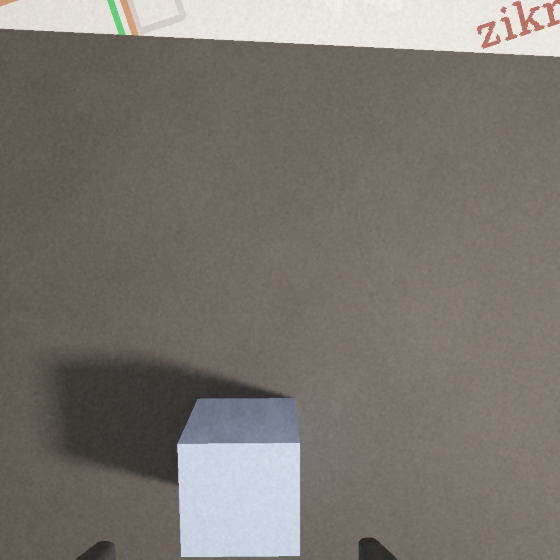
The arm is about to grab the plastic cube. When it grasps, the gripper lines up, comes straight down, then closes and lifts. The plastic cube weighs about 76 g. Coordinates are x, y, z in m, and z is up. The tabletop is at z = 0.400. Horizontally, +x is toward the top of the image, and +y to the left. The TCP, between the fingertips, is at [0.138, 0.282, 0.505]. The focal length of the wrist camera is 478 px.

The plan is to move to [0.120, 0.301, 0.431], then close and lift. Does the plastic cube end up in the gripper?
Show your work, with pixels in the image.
Open fingertips: [131, 468] and [275, 467]
Their height above the table: 0.031 m
Way in: a finger hits the plastic cube at [275, 493].
Answer: No.
